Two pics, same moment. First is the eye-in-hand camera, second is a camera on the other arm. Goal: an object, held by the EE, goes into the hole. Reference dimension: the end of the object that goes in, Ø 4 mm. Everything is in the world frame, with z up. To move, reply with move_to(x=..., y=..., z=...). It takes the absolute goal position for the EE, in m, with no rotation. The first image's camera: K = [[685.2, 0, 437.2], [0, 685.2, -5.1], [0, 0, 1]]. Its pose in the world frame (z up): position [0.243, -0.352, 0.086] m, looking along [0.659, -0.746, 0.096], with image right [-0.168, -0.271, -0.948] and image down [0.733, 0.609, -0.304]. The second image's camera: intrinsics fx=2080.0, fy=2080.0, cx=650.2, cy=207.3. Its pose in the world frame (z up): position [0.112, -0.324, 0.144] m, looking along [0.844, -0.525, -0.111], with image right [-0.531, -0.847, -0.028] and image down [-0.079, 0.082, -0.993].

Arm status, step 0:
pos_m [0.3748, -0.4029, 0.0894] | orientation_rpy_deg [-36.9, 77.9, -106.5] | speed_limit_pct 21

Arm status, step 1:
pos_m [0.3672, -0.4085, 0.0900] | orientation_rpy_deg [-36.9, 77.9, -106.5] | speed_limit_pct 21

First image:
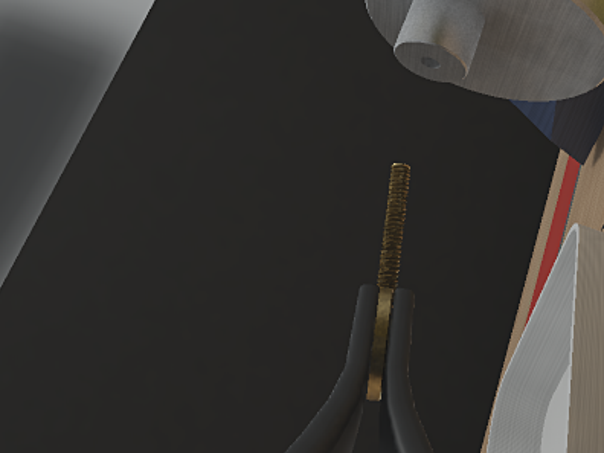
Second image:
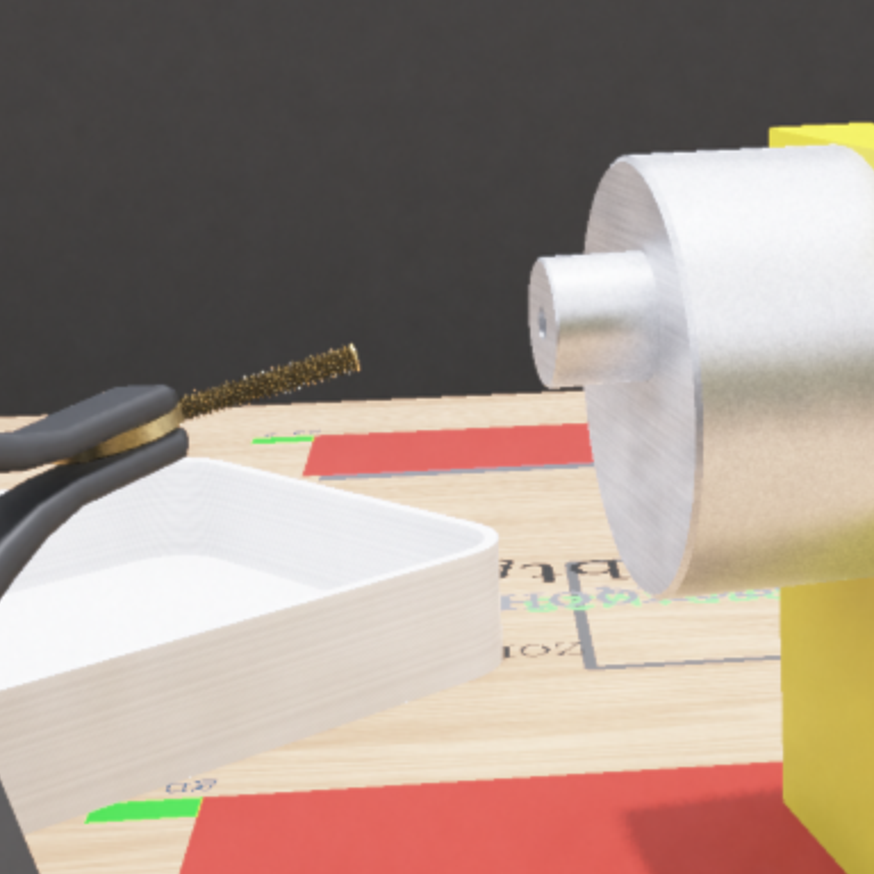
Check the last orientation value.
[-36.9, 77.9, -106.5]
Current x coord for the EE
0.3672 m
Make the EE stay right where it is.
move_to(x=0.3672, y=-0.4085, z=0.0900)
